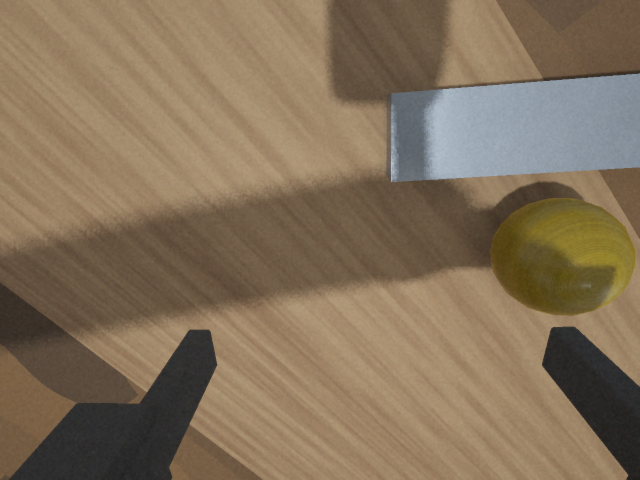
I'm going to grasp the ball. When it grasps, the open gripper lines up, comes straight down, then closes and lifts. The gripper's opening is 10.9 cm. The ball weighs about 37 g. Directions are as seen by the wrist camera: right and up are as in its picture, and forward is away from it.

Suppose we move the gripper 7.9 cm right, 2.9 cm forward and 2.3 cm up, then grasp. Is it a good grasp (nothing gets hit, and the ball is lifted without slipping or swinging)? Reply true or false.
true

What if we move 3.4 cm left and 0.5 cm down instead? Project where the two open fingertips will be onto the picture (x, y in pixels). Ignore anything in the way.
[116, 363] and [440, 363]

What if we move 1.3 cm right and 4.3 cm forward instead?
[270, 317] and [507, 315]

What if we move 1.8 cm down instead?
[214, 400] and [545, 402]

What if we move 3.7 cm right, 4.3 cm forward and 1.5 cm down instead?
[321, 348] and [562, 348]
